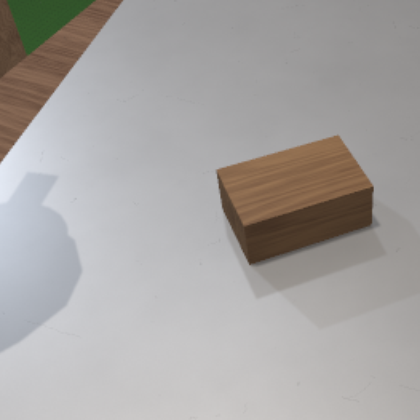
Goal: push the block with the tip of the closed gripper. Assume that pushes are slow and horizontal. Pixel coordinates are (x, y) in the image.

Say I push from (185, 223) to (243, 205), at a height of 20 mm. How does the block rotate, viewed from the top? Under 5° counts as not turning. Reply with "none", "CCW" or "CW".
none
